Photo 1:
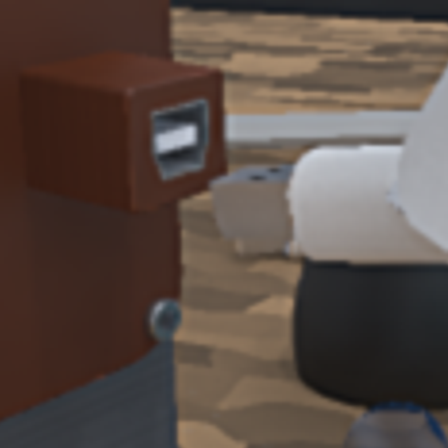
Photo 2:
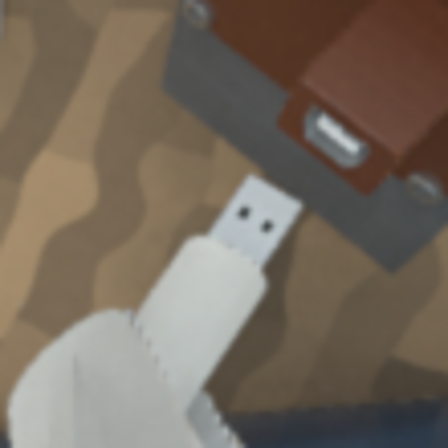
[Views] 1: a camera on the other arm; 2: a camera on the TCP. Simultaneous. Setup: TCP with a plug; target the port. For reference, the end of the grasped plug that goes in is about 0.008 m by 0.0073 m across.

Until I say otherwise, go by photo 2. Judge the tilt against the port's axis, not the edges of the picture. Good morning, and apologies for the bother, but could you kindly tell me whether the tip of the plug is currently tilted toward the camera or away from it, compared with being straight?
Away

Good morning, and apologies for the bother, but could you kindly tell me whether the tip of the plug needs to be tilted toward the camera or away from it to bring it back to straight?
Toward

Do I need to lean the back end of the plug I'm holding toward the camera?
No.

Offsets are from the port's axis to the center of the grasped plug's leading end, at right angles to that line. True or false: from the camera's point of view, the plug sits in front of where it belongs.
False

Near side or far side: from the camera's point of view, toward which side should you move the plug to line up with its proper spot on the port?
Near side

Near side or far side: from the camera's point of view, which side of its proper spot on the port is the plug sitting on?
Far side

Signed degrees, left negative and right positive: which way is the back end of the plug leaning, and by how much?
+7.9°
